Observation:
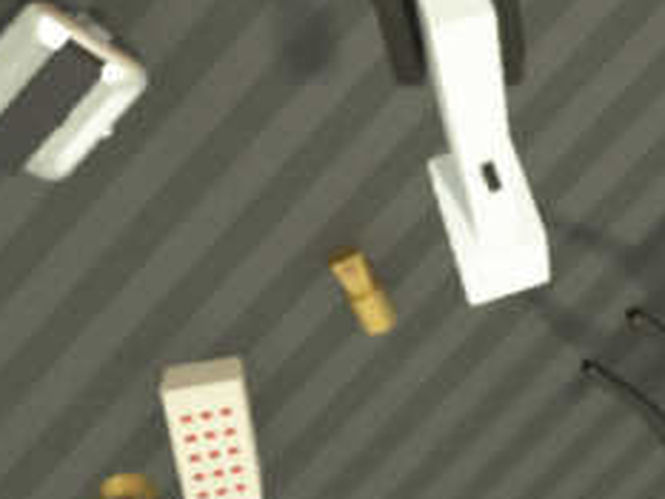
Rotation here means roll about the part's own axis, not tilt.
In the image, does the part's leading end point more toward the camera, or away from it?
Away
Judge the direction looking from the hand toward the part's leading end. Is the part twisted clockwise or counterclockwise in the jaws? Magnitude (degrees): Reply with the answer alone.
Counterclockwise, 20°
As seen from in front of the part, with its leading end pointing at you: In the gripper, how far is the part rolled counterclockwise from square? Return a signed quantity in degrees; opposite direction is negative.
-20
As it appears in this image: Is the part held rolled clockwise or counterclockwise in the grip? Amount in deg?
Counterclockwise, 20°
